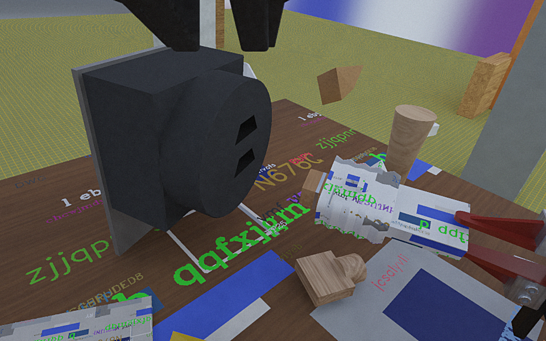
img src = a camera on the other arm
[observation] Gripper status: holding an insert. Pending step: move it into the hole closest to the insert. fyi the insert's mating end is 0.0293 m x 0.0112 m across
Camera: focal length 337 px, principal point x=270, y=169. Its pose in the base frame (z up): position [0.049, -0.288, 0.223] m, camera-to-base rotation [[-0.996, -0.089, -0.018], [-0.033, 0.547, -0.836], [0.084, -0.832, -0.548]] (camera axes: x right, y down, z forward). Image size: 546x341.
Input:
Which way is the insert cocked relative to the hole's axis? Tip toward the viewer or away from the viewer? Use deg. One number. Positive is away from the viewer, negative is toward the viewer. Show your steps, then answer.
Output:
If it were straight, the insert would be seen about 78° from end-on
It's seen about 80° from end-on
Its rear end leans 80 - 78 = 2° away from the viewer, so its tip points toward the viewer
Answer: -2

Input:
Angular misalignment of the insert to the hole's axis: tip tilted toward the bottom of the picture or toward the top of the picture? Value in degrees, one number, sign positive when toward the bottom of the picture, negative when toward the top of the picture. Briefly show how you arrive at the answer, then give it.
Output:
Tip at x=306, y=183
50 mm back along its center line: x=379, y=205
If it were straight, that would be at x=378, y=207
The difference has a component of 2.1 px toward the top of the picture
At about 1.55 px/mm, that's 2.1 / 1.55 = 1.4 mm
Its rear end leans asin(1.4 / 50) = 2° that way, so its tip points toward the bottom of the picture
Answer: +2

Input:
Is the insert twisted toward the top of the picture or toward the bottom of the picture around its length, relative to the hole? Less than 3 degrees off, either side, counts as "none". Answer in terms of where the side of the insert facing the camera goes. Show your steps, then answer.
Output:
Across its tip, its midline runs from x=299, y=197 to x=312, y=169
Matched to the hole, that would run from x=299, y=193 to x=311, y=173
So it's rolled about 18° toward the bottom of the picture
Answer: down

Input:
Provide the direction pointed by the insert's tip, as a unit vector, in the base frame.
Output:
[0.94, -0.35, 0.00]

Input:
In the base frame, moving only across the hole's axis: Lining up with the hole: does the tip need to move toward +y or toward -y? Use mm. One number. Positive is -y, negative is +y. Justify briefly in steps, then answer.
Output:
Move toward the bottom of the picture ≈ -1.2 mm, along [0.23, 0.53, -0.82]
Move away from the viewer ≈ 1.5 mm, along [-0.33, -0.75, -0.58]
y: -1.2 × 0.53 + 1.5 × -0.75 = -1.8 mm
Answer: +1.8

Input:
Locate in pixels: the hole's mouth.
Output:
x=245, y=160

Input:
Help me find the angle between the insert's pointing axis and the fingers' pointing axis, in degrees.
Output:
4 degrees

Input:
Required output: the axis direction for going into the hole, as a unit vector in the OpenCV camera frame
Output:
[-0.90, -0.30, 0.32]

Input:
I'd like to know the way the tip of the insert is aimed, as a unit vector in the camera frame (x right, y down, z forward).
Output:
[-0.92, -0.28, 0.28]

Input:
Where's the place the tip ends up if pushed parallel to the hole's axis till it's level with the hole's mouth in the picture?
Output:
x=244, y=162
